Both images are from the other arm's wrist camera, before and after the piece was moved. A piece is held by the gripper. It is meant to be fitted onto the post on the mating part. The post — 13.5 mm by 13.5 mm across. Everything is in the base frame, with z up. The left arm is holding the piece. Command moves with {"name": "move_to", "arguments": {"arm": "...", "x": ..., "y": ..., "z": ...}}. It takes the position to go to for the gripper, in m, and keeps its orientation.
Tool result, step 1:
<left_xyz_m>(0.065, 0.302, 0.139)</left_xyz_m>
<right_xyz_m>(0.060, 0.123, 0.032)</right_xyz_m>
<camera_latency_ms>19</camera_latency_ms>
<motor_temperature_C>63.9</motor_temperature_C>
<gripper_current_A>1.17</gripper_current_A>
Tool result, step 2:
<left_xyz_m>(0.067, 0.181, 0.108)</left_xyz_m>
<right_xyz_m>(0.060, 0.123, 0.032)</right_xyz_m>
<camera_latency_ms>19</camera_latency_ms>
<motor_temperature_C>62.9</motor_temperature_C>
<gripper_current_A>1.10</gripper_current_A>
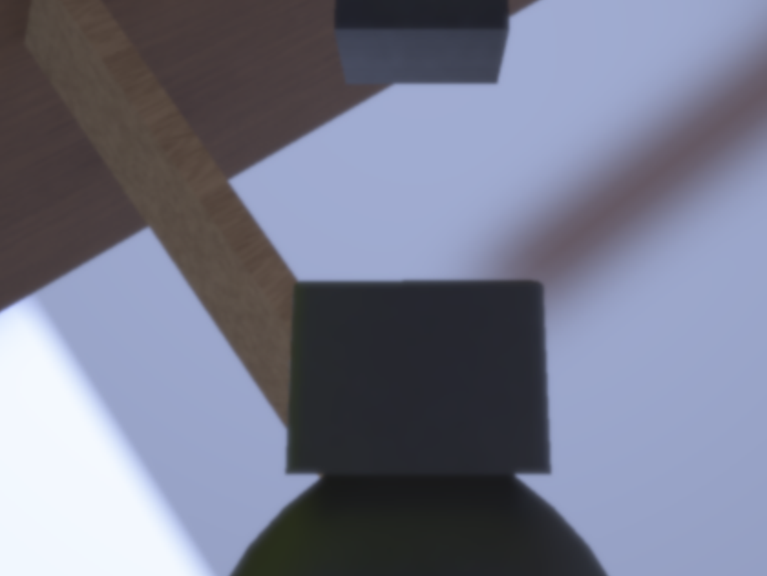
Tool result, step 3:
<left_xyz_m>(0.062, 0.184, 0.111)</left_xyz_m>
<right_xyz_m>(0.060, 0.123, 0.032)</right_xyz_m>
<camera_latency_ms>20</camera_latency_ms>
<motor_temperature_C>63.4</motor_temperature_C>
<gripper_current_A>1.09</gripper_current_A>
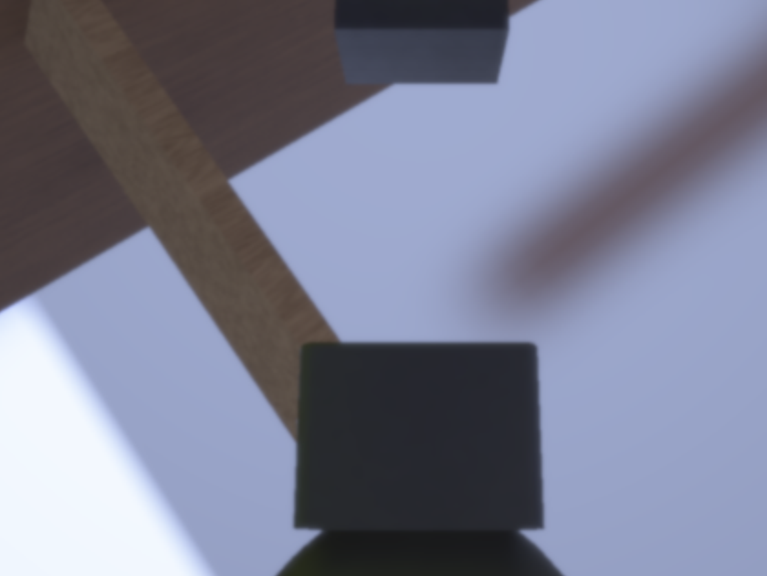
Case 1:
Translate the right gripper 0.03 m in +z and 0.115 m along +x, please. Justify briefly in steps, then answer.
Now at (0.060, 0.123, 0.032)
Move by (0.115, 0.000, 0.030)
x: 0.060 + 0.115 = 0.175
y: 0.123 + 0.000 = 0.123
z: 0.032 + 0.030 = 0.062
Final answer: {"name": "move_to", "arguments": {"arm": "right", "x": 0.175, "y": 0.123, "z": 0.062}}
